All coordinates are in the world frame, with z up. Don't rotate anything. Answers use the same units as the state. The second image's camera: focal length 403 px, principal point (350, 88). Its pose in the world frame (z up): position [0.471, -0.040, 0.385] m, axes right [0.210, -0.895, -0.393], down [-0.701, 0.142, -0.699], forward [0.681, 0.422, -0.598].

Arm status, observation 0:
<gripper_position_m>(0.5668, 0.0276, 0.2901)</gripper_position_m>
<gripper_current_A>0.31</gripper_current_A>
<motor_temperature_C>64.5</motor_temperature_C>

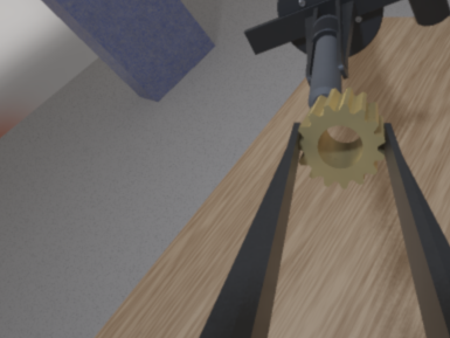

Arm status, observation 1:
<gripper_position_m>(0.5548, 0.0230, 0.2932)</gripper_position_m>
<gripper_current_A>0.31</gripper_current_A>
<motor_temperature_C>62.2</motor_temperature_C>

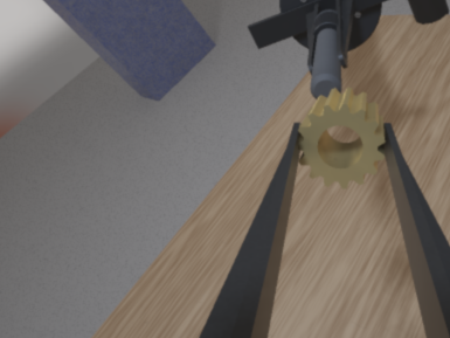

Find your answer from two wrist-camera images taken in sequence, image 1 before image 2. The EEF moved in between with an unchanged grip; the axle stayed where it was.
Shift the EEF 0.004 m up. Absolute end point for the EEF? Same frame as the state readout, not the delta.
(0.5548, 0.0230, 0.2972)

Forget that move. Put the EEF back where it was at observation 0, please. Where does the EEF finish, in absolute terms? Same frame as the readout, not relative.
(0.5668, 0.0276, 0.2901)
